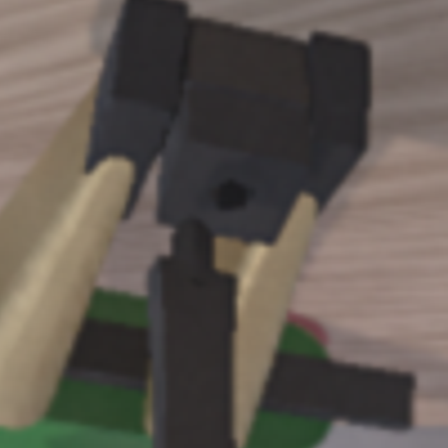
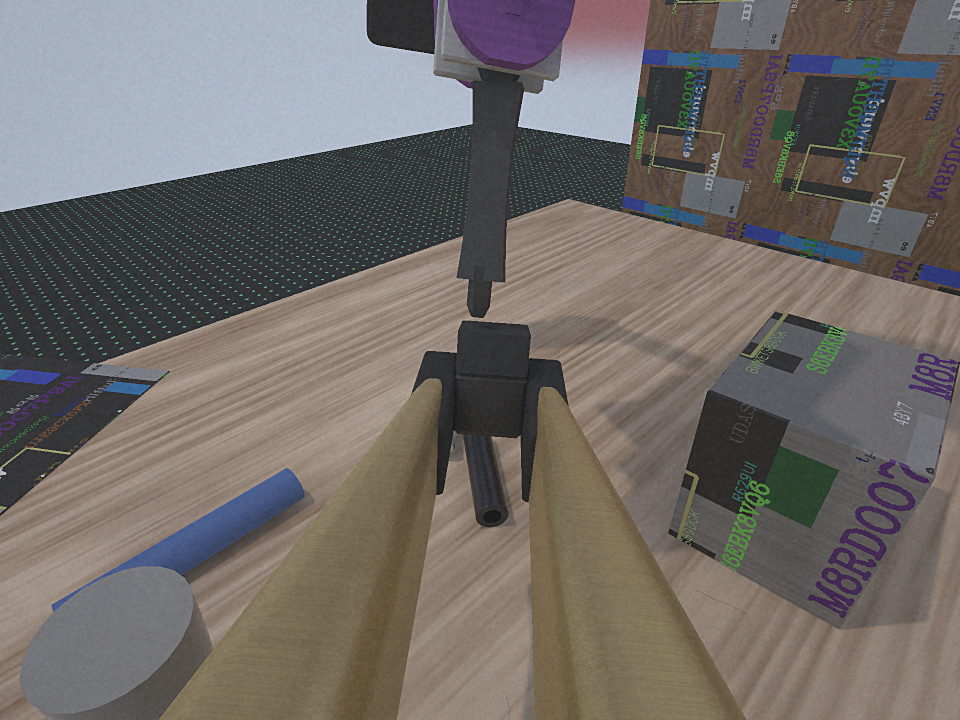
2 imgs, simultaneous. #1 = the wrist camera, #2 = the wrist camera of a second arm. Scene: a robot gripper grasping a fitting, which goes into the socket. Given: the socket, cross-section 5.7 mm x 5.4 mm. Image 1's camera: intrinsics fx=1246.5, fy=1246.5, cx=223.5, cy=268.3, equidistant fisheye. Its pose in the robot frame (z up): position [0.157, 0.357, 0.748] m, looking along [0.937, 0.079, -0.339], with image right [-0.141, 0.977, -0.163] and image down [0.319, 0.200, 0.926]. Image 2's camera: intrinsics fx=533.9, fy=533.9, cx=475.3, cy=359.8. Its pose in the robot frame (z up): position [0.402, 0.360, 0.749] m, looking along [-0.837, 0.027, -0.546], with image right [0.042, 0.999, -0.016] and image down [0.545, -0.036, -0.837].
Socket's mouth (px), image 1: (231, 196)
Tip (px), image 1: (192, 225)
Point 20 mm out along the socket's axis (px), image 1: (229, 330)
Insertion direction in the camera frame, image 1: [0.02, -0.78, 0.62]
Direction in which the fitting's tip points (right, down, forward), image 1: [-0.02, -0.75, 0.66]
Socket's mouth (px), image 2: (494, 327)
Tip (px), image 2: (477, 317)
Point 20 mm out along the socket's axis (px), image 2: (501, 238)
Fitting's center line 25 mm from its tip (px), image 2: (488, 201)
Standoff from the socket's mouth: 3 mm
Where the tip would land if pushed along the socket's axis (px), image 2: (476, 329)
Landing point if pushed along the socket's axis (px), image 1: (192, 208)

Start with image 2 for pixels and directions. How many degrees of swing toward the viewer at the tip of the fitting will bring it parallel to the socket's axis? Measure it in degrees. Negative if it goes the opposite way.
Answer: -3.5

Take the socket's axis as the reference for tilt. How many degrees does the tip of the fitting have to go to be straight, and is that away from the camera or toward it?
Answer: 3.5°, away from the camera

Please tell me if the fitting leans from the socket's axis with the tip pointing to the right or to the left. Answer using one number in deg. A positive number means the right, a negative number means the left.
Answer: -1.4

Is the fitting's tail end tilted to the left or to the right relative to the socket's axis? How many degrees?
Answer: 1.4° right

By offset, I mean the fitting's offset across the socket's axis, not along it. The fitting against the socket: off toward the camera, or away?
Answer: toward the camera

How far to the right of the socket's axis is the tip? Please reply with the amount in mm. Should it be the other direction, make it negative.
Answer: -4

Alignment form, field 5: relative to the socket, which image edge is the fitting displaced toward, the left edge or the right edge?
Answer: Left edge

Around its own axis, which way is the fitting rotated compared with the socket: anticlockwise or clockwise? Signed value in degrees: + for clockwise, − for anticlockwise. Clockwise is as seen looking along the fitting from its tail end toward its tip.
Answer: 8.8
